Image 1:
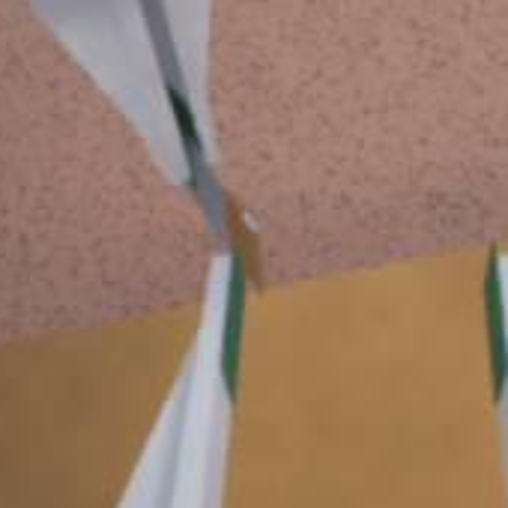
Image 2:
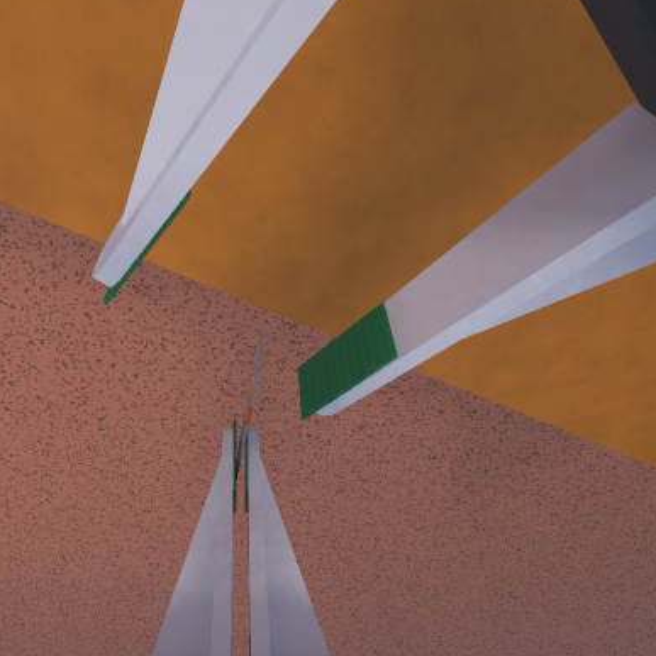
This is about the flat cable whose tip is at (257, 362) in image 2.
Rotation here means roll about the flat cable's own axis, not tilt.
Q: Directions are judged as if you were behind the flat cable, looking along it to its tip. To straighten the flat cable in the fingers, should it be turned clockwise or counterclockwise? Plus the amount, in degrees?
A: clockwise, 6.7°
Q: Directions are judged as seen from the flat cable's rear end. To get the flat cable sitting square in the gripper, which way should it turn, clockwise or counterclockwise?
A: clockwise
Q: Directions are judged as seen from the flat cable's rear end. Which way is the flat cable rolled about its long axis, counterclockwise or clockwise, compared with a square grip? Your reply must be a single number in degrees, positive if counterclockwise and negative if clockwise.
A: 6.7
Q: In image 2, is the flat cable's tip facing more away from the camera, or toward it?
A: toward
